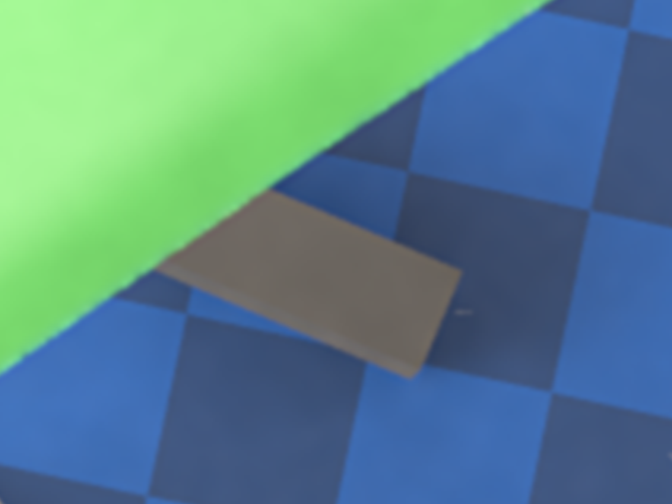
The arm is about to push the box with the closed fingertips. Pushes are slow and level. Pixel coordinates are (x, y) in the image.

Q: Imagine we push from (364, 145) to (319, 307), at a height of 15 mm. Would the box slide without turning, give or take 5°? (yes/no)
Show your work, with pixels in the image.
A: In the image, it goes mostly down.
The center of mass is at (300, 268).
The push's line passes right of the center of mass.
Pushing down, right of the center of mass, turns it clockwise.
Answer: no
